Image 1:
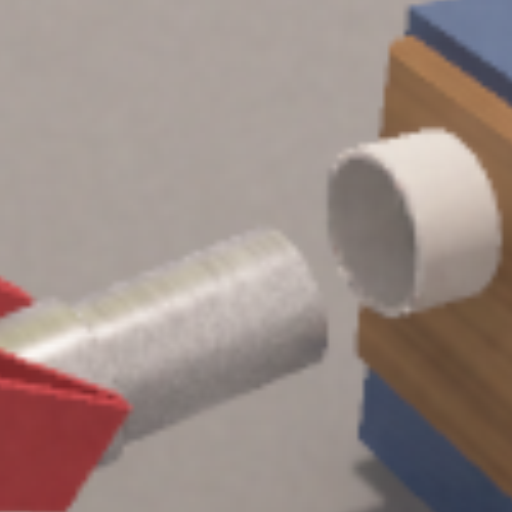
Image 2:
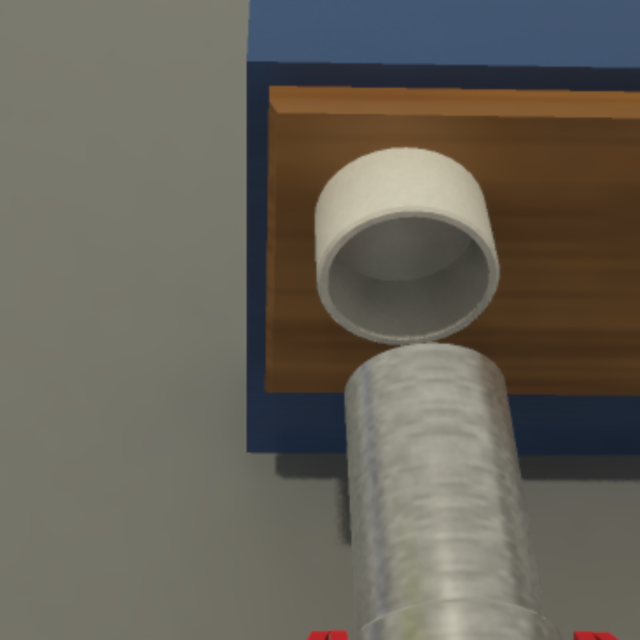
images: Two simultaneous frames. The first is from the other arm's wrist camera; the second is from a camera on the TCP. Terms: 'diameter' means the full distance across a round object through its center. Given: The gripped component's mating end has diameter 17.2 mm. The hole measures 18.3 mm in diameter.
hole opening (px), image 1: (371, 232)
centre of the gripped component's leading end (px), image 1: (286, 295)
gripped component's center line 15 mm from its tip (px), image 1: (178, 340)
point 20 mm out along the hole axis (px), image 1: (230, 270)
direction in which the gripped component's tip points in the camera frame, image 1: [0.87, -0.29, 0.40]
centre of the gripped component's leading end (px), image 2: (424, 393)
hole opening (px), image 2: (408, 280)
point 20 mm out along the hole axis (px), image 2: (425, 415)
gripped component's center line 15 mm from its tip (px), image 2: (438, 522)
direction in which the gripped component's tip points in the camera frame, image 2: [-0.02, -0.66, 0.75]
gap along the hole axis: 0.012 m
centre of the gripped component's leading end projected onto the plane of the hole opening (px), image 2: (414, 313)
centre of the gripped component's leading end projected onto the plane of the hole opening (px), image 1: (372, 272)
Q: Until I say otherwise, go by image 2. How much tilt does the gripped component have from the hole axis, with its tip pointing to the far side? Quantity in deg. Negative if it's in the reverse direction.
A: -8
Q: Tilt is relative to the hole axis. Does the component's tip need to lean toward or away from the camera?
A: It needs to lean away from the camera.
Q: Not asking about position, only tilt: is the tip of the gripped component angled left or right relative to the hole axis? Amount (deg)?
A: 1° right
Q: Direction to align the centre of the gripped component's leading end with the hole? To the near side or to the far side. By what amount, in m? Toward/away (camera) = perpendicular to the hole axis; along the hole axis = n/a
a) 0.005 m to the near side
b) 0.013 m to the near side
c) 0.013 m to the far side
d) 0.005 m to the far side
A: a
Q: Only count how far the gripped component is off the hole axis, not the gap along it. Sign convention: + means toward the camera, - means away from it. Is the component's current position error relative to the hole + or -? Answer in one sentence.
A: The error is -.
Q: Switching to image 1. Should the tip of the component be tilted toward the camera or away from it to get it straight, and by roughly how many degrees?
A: Away from the camera, 5°
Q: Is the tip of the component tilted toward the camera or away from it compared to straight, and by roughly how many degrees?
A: Toward the camera, 5°
